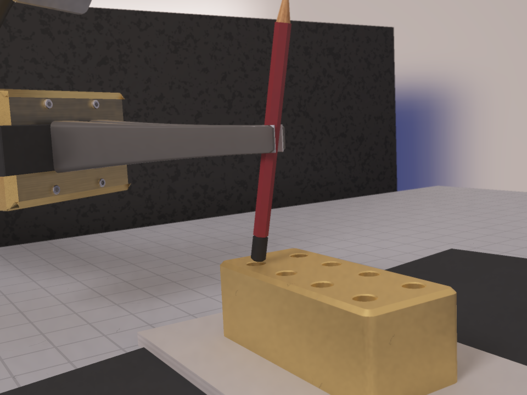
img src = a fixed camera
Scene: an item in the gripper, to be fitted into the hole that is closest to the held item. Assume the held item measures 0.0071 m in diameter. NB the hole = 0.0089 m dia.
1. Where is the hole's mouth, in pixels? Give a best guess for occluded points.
(255, 263)

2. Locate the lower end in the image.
(258, 260)

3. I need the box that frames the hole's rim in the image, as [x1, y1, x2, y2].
[246, 261, 265, 265]

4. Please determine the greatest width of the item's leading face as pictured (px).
11 px

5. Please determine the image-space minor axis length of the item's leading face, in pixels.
4 px

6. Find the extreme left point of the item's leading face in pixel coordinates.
(252, 259)

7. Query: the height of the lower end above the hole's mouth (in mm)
2 mm

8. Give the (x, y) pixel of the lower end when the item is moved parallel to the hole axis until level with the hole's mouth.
(258, 263)

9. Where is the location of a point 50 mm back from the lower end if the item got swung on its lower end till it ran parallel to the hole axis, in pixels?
(252, 153)

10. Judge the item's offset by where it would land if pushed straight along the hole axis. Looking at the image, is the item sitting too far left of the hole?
No

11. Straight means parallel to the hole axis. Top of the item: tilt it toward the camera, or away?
Away

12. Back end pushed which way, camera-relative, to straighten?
Away from the camera.

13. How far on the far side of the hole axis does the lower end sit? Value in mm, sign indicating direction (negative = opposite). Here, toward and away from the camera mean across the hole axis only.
-1

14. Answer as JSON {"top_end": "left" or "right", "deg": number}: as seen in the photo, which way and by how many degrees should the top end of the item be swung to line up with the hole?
{"top_end": "left", "deg": 8}

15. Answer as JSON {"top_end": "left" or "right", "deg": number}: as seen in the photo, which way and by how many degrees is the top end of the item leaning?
{"top_end": "right", "deg": 8}
